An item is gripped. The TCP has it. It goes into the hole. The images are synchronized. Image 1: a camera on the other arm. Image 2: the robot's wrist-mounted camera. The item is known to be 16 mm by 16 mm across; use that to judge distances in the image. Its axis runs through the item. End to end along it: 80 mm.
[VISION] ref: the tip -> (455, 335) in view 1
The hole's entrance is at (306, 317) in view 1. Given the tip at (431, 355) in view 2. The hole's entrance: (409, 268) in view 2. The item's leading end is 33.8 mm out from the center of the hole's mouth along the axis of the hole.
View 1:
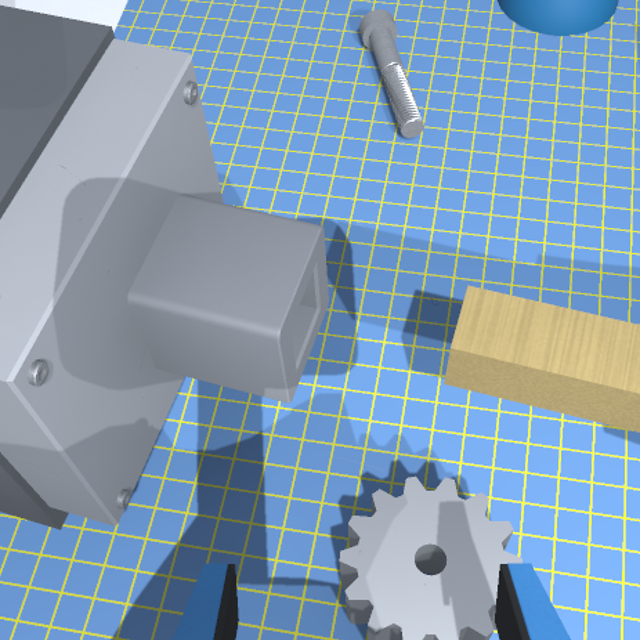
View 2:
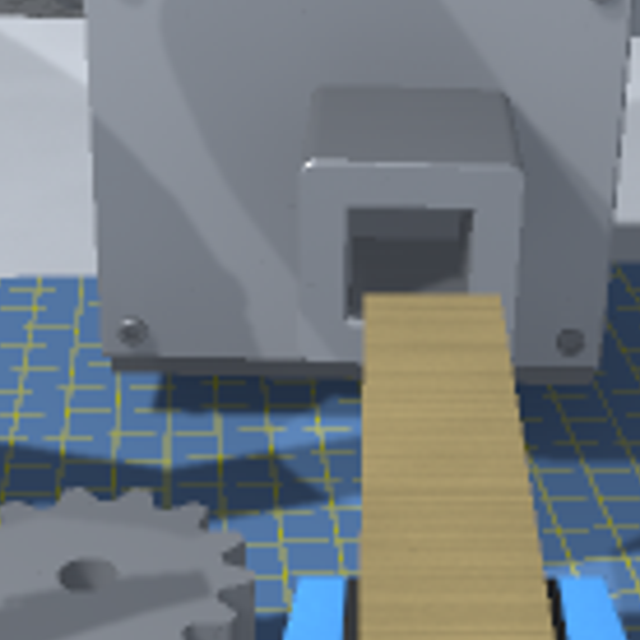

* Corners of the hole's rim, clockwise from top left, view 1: (316, 266), (319, 309), (297, 367), (291, 327)
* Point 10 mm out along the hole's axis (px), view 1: (348, 327)
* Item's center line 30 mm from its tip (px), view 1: (593, 368)
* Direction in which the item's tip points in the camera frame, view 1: [-0.96, -0.25, 0.15]
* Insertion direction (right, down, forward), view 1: [-0.95, -0.25, 0.17]
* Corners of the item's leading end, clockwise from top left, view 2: (364, 295), (500, 294), (496, 413), (365, 413)
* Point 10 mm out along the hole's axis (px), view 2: (410, 298)
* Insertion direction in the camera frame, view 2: [0.00, -0.41, 0.91]
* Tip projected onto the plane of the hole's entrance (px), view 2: (426, 243)
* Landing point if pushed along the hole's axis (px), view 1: (308, 300)

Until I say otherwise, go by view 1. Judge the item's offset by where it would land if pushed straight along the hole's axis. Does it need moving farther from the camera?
Yes.

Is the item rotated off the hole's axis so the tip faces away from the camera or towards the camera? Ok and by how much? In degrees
Towards, 1 deg

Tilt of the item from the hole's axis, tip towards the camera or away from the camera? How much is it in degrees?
Towards, 1 deg
